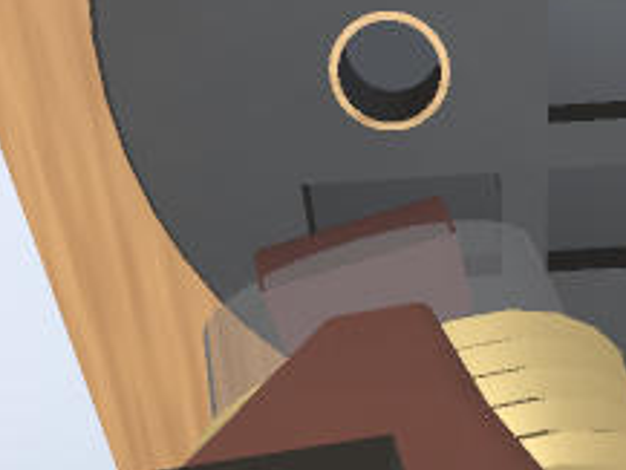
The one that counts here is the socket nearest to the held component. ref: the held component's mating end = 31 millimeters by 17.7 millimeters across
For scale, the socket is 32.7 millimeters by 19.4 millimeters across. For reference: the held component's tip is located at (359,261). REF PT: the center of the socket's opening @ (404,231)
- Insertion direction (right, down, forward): [0.00, -0.60, 0.80]
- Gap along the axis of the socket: 7.2 mm
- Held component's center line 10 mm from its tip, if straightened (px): (355,293)
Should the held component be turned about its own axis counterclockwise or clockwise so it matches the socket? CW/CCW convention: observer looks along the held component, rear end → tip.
Clockwise
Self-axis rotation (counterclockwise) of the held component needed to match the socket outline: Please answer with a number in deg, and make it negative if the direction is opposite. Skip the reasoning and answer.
-8
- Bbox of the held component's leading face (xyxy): [258, 195, 452, 322]
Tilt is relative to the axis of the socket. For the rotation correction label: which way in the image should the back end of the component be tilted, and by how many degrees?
Left, 15°
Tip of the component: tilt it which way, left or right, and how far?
15° to the right
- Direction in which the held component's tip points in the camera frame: [-0.24, -0.71, 0.66]
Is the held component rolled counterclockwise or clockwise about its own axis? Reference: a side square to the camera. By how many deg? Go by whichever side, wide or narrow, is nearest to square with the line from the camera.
Counterclockwise, 1°
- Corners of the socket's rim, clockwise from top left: (300,184), (499,172), (502,274), (317,285)
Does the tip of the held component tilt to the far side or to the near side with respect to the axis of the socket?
Near side
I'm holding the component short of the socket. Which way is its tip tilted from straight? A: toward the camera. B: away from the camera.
A
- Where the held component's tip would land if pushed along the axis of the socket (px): (362,240)
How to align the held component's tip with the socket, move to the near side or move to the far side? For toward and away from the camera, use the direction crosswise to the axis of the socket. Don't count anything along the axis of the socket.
Near side
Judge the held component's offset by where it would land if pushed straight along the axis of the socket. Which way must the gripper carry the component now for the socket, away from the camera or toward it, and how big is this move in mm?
Toward the camera, 2.6 mm.
